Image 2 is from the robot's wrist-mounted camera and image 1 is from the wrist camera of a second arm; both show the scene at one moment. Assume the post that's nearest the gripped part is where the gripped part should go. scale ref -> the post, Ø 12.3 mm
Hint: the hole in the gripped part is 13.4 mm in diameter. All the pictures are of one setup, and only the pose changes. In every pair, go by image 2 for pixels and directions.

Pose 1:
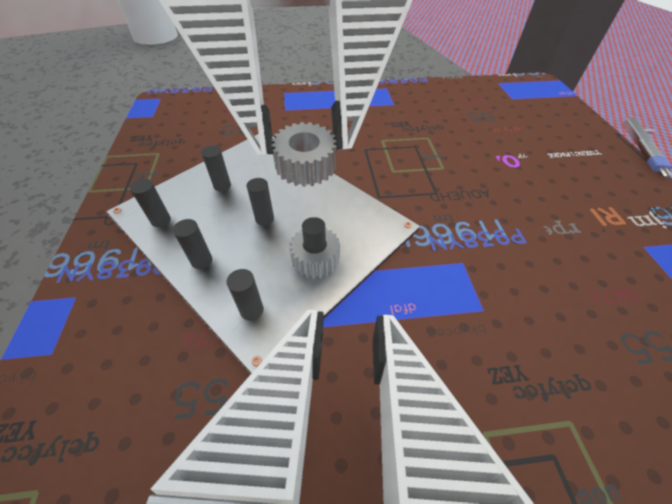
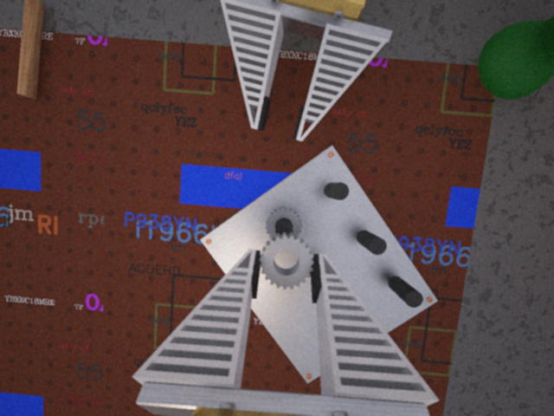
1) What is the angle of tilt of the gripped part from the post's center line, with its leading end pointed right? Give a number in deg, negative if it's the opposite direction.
0
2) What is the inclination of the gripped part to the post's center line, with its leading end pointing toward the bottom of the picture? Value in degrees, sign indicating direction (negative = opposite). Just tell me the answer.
4
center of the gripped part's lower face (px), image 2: (286, 256)

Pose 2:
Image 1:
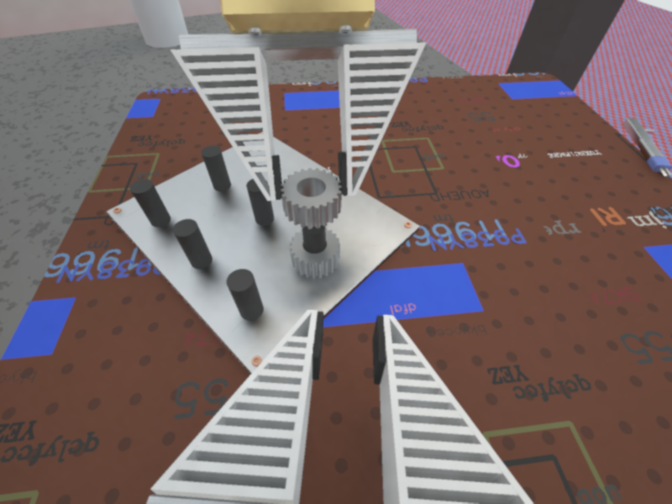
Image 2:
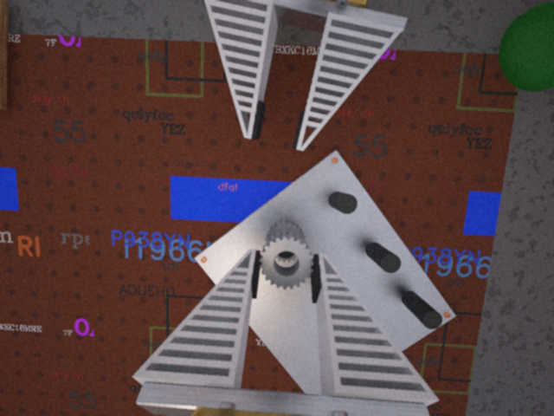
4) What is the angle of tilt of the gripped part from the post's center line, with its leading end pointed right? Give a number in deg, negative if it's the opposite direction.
0
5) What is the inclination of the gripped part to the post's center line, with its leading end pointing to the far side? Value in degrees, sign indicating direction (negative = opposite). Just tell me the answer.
0
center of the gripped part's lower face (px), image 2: (286, 255)

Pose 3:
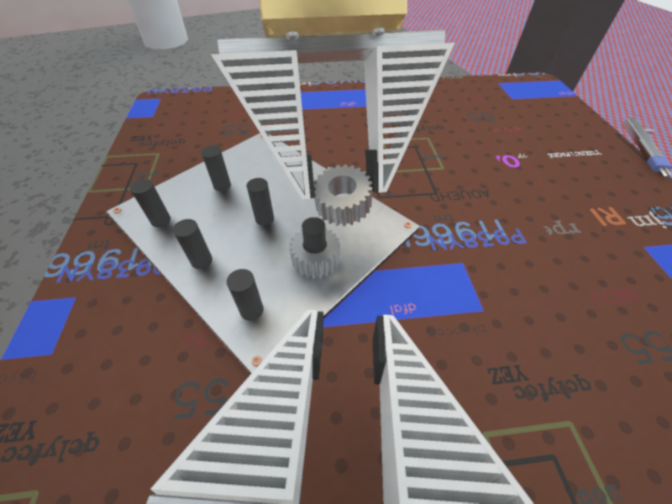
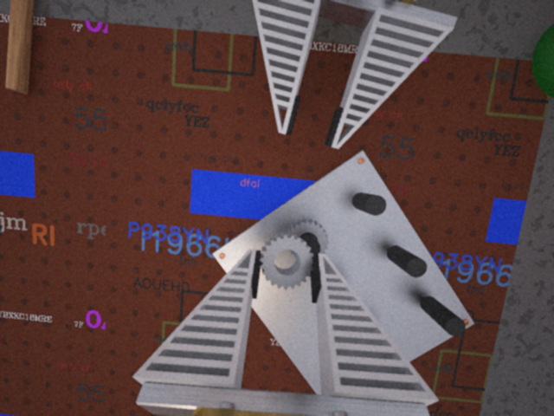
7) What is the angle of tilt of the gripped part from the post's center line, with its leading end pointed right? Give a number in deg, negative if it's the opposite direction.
-7
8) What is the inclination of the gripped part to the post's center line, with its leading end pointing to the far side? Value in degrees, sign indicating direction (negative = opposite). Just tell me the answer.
4
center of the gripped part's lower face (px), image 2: (284, 256)
